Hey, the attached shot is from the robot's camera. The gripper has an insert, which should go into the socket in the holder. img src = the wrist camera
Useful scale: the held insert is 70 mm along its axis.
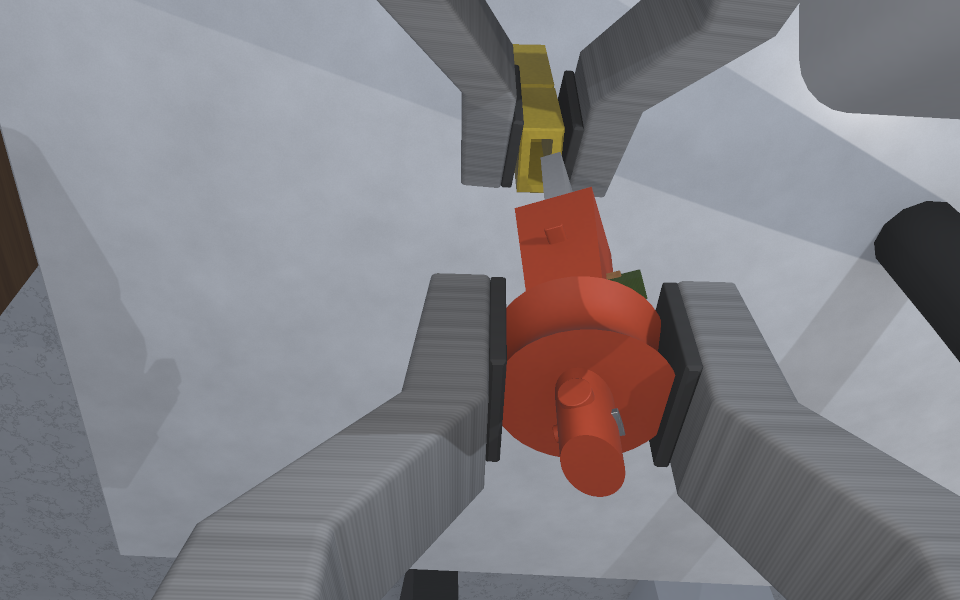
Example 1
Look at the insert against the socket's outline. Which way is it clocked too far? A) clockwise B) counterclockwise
B
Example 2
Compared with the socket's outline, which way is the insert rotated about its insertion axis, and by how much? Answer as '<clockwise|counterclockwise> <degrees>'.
counterclockwise 21
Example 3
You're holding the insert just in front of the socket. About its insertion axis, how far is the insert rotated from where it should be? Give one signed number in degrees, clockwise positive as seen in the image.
-21°
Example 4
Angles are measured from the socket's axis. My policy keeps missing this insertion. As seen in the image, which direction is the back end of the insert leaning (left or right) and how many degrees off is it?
Left, 2 degrees
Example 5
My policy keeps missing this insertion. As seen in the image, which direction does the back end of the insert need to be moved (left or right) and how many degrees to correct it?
Right, 2 degrees
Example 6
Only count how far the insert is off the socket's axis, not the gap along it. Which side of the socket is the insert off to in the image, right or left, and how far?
Right, 3.0 mm
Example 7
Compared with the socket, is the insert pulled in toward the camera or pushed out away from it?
Pushed out
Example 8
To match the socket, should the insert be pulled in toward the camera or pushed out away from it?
Pulled in
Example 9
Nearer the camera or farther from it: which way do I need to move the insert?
Nearer the camera.
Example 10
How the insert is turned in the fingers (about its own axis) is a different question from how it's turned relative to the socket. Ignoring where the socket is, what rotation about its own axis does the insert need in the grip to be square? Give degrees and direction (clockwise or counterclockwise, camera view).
21° clockwise
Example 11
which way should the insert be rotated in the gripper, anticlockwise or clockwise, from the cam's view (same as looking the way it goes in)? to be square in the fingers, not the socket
clockwise
